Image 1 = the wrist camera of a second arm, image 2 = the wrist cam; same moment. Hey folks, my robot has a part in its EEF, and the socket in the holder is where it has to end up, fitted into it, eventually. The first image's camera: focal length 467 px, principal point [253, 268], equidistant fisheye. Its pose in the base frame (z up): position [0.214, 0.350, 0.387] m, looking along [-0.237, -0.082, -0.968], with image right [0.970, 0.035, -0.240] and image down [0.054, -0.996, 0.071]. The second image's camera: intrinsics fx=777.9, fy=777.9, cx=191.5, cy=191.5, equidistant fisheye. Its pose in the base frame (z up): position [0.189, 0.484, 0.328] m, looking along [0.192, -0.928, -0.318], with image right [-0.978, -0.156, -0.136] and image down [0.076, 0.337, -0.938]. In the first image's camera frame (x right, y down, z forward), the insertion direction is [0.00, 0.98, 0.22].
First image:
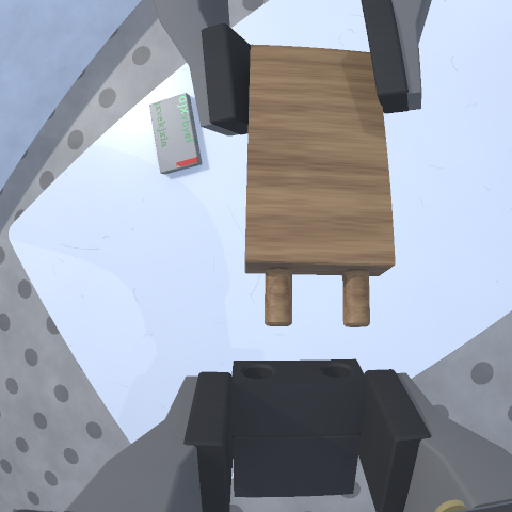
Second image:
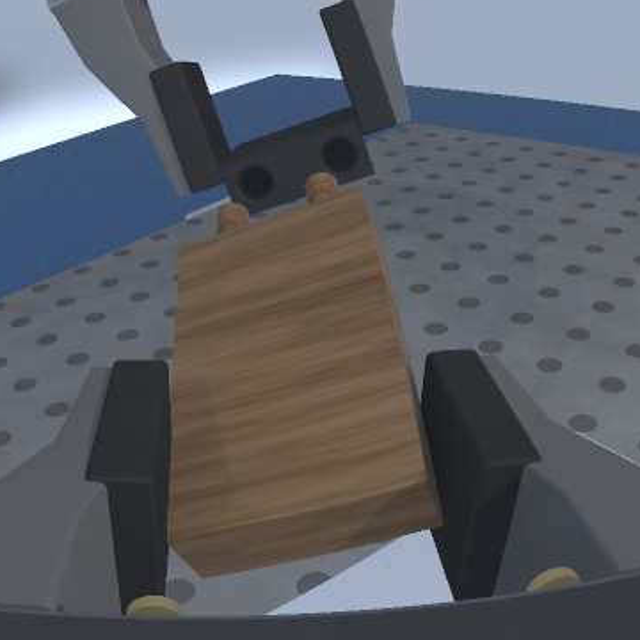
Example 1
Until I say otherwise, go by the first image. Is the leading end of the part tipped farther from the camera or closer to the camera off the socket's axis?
closer
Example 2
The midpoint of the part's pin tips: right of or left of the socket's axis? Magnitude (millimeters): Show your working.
Leading end at [317, 326], socket at [297, 370]
Gap along the axis ≈ 11.0 mm
Pushed straight in, it lands at [316, 365]
Its miss has a component of 18.1 px right
Scale that way ≈ 3.86 px/mm
Offset = 18.1 / 3.86 = 4.7 mm
=> right, 4.7 mm
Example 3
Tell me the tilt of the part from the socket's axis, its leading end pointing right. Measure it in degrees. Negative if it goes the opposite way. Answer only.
2
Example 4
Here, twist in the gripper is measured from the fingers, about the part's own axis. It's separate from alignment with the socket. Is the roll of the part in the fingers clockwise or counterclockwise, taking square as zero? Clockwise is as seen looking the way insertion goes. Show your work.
Across its leading end, its midline runs from [264, 325] to [369, 326]
Square in the fingers, that would run from [267, 327] to [370, 324]
So it's rolled about 22° counterclockwise
=> counterclockwise
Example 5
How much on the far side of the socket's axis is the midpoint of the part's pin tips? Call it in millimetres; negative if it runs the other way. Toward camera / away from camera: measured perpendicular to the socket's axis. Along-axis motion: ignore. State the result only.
3.6
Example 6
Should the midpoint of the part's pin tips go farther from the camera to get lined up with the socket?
no
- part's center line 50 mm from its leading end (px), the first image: [314, 146]
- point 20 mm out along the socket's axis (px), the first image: [300, 295]
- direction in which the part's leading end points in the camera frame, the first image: [-0.02, 0.98, -0.21]
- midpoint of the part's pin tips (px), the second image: [276, 199]
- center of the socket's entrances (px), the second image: [296, 170]
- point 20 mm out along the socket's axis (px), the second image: [292, 187]
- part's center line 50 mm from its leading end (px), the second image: [292, 374]
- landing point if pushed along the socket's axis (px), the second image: [279, 189]
